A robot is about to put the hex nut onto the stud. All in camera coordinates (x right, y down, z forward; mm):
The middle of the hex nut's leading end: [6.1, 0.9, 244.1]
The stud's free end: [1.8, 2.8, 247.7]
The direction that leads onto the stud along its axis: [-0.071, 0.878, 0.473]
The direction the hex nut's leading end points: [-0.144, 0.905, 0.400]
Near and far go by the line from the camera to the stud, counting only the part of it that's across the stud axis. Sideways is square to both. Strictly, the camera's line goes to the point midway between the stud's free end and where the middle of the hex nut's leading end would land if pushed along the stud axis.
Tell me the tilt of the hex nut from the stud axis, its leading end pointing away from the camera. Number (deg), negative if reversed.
-5

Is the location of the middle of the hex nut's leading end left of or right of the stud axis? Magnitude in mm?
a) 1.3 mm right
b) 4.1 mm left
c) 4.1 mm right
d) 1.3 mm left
c

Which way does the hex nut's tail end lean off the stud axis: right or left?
right

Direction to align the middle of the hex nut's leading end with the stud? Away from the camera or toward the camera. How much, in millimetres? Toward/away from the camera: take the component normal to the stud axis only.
1.9 mm away
